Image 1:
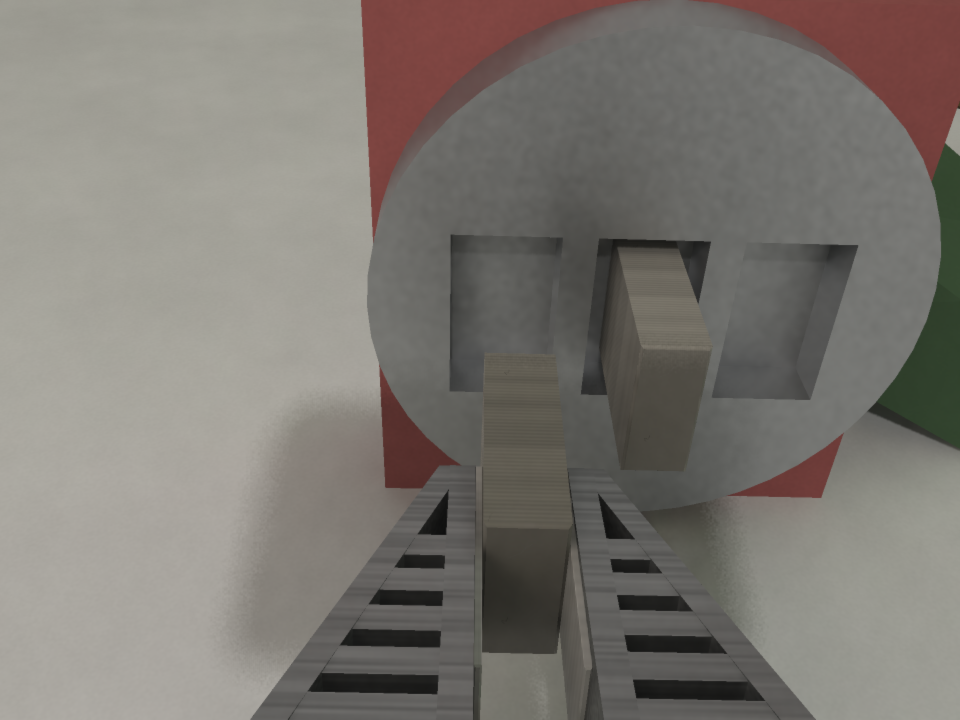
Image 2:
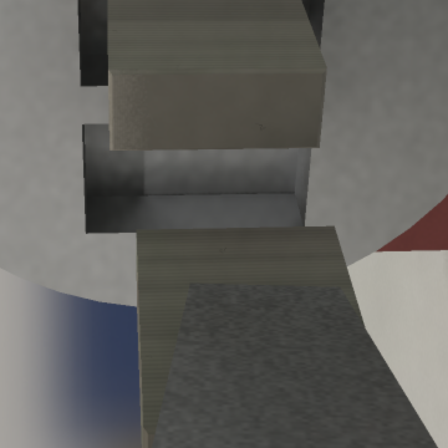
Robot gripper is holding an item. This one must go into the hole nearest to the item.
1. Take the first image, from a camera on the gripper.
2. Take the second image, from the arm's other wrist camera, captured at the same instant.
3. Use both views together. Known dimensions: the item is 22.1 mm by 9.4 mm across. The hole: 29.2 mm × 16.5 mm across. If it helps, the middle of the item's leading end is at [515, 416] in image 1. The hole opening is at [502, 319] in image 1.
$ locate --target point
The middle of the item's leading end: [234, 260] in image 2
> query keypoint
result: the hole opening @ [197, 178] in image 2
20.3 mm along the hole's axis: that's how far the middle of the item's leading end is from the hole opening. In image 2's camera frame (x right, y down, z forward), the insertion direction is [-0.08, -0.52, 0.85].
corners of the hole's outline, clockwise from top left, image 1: [450, 234], [563, 237], [549, 393], [449, 391]
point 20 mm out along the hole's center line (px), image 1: [505, 399]
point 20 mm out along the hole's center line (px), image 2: [209, 270]
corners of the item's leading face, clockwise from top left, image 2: [140, 230], [329, 227], [323, 287], [140, 292]
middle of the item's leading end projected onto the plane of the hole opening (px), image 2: [218, 167]
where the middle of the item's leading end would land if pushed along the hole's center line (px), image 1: [512, 333]

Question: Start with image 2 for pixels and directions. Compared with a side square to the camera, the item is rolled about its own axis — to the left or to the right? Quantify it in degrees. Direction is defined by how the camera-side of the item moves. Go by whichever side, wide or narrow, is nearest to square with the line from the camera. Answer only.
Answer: right, 9.7°

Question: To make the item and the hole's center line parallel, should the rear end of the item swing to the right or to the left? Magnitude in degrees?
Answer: right, 0.1°

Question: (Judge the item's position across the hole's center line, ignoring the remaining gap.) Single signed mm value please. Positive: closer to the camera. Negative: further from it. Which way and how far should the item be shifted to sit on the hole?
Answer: -1.2

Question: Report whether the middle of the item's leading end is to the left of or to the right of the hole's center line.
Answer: right
